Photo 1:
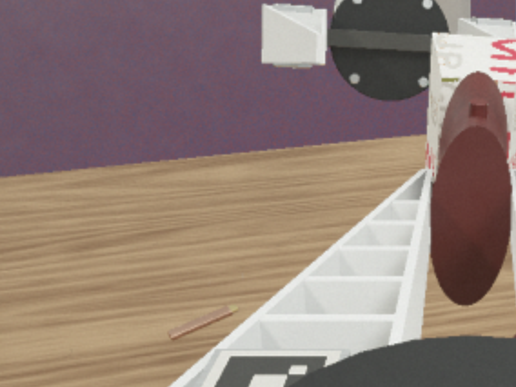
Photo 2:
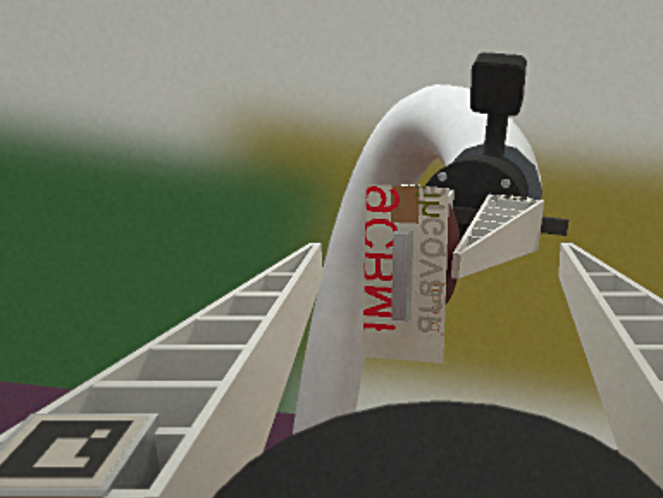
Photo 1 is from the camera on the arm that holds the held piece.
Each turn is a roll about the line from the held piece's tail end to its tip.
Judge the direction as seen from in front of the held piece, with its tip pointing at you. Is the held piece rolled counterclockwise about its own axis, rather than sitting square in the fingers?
yes
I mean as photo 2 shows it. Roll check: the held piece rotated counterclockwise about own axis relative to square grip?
yes
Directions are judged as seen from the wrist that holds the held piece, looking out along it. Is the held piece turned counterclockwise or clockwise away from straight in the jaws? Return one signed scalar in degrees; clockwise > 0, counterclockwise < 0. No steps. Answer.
4.1
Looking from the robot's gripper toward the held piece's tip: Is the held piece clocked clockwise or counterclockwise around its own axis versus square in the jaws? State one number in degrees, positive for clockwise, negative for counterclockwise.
4.1
